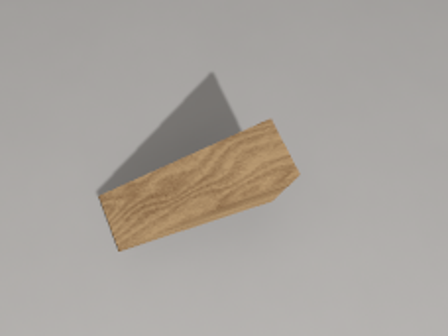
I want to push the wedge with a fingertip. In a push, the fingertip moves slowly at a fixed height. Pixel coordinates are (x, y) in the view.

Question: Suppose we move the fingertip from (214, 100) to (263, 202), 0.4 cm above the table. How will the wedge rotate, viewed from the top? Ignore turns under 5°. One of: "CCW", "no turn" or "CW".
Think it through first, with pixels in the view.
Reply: In the view, it goes mostly down.
The center of mass is at (213, 183). Projected to the push's height, it's at (208, 189).
The push's line passes right of the center of mass.
Pushing down, right of the center of mass, turns it clockwise.
Answer: CW
